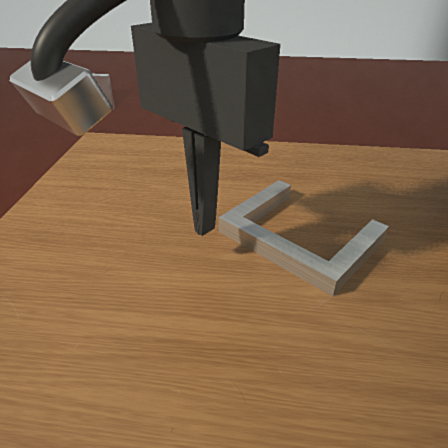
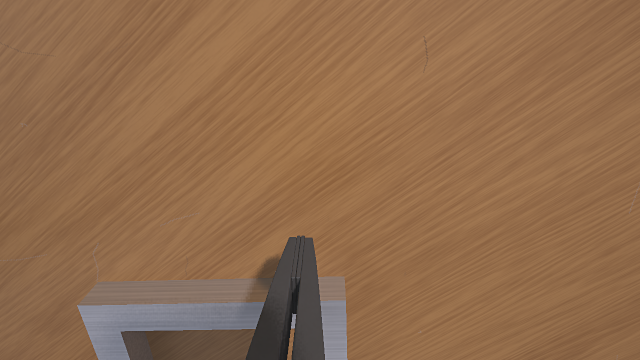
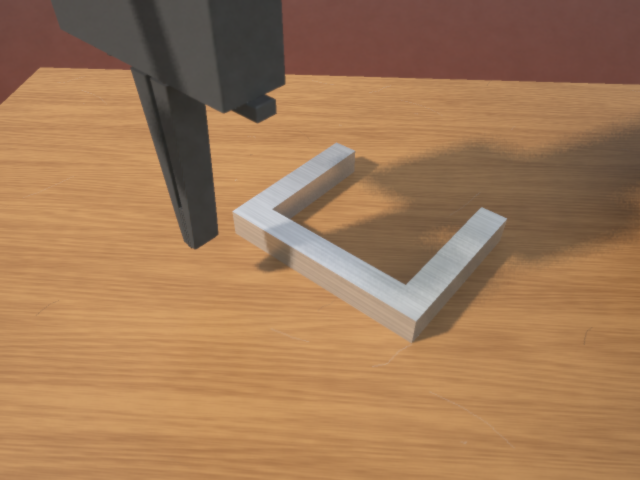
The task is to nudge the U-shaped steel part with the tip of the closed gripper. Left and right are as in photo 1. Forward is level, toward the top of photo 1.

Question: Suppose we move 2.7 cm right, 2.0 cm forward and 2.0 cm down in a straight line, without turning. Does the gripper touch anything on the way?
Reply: Yes
